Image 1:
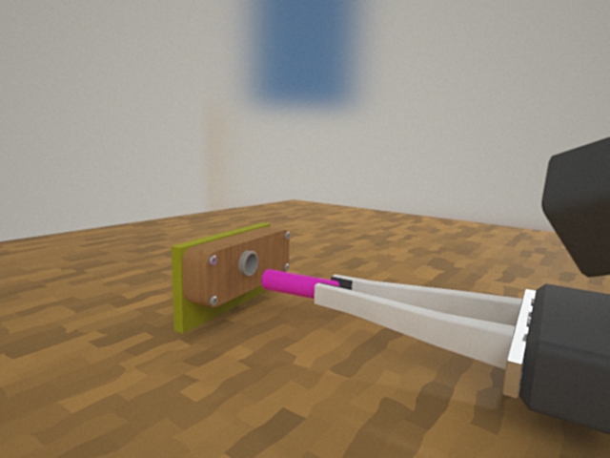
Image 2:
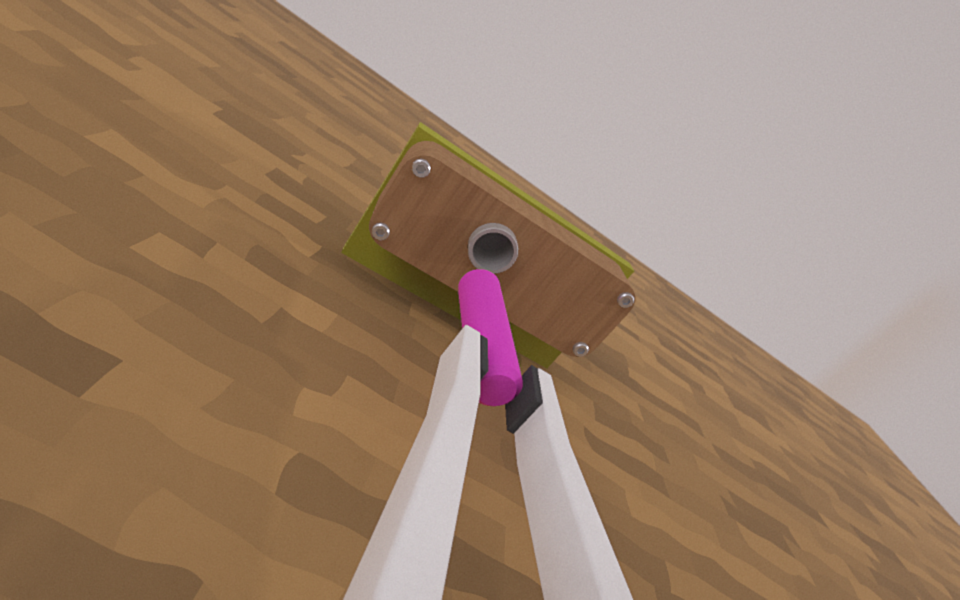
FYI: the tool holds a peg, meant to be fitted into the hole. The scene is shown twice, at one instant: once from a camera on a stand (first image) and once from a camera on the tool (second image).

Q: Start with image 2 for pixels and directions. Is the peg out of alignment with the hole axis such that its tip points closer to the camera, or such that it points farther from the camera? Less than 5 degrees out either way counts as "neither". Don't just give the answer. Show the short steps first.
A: Tip at (478, 284)
50 mm back along its center line: (494, 377)
If it were straight, that would be at (483, 371)
The difference has a component of 7.3 px farther from the camera
At about 3.01 px/mm, that's 7.3 / 3.01 = 2.4 mm
Its rear end leans asin(2.4 / 50) = 3° that way, so its tip points closer to the camera
=> neither

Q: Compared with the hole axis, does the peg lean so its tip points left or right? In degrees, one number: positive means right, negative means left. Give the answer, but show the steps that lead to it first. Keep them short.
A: Tip at (478, 284)
50 mm back along its center line: (494, 377)
If it were straight, that would be at (483, 371)
The difference has a component of 9.8 px right
At about 3.73 px/mm, that's 9.8 / 3.73 = 2.6 mm
Its rear end leans asin(2.6 / 50) = 3° that way, so its tip points left
=> -3

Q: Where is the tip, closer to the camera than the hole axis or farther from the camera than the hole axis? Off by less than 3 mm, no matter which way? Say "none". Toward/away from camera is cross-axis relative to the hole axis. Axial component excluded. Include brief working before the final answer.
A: Image 2: tip at (478, 284), hole at (493, 251)
Image 1: tip at (264, 278), hole at (251, 263)
Let g be the gap along the axis, d the offset away from image 2's camera, and s the offset to the right in image 2
s ≈ -6.2 mm
In image 2 it looks 10.7 mm out along the axis: 0.41 g + 0.91 d + 0.03 s = 10.7
In image 1 it looks 11.6 mm out along the axis: 0.83 g + 0.48 d + 0.29 s = 11.6
Solving: g = 12.5 mm, d = 6.3 mm
=> farther

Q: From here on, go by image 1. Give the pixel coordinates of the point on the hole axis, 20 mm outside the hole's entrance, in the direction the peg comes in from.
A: (274, 268)

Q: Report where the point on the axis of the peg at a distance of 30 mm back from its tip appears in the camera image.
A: (302, 286)

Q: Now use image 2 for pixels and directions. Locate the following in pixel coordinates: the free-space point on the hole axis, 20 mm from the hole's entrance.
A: (496, 276)

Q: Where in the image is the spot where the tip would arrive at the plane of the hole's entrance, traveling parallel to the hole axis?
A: (477, 269)

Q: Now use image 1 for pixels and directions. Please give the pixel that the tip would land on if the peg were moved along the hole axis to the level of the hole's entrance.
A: (250, 275)

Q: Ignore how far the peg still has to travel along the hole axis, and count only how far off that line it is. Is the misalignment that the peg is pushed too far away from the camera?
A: Yes
